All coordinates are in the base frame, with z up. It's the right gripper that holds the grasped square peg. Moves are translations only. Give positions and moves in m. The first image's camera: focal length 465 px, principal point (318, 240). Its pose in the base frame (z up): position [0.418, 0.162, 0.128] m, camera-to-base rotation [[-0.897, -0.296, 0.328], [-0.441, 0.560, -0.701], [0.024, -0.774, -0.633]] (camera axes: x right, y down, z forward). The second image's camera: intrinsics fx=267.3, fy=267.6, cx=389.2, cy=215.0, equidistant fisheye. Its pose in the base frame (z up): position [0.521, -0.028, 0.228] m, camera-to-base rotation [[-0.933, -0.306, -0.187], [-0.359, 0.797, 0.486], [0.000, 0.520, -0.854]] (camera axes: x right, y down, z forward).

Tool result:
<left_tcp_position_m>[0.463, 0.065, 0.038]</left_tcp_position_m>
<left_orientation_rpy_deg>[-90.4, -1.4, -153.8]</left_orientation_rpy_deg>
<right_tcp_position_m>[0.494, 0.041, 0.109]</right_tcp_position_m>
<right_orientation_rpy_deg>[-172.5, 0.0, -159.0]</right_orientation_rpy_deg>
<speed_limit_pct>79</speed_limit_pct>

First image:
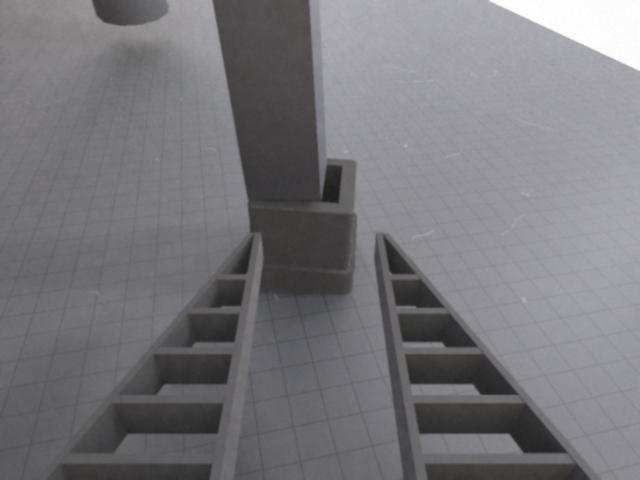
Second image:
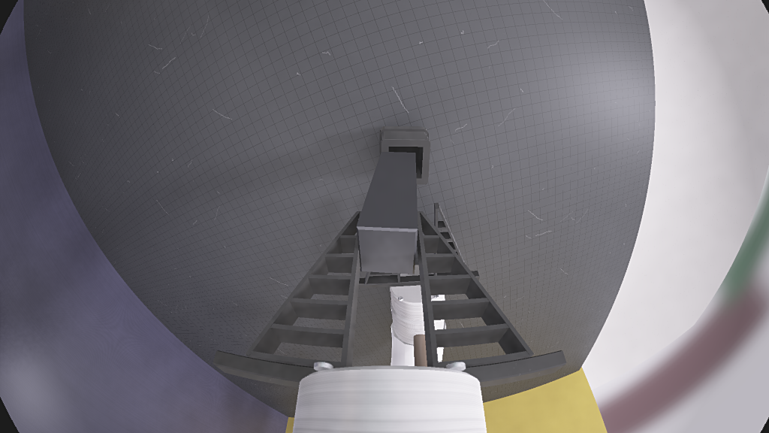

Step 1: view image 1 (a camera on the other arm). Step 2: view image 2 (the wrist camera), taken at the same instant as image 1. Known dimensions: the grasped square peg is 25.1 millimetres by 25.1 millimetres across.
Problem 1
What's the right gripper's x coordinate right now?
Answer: 0.494

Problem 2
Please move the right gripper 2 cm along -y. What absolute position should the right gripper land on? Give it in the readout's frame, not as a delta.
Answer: [0.494, 0.021, 0.109]

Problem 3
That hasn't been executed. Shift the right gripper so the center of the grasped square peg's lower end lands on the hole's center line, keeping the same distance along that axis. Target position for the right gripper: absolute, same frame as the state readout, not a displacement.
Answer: [0.490, 0.036, 0.109]

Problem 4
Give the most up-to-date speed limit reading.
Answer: 79%
